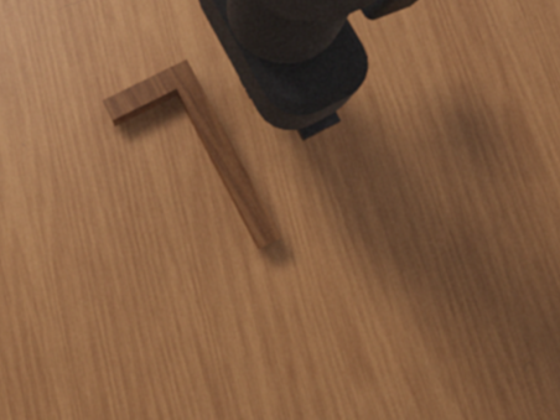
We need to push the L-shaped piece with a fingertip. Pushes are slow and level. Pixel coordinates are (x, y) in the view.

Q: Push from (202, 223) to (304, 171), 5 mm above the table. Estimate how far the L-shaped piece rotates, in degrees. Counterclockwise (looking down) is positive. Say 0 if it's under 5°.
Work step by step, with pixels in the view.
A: In the view, it goes mostly right.
The center of mass is at (200, 138).
The push's line passes below the center of mass.
Pushing right, below the center of mass, turns it counterclockwise.
Answer: 39
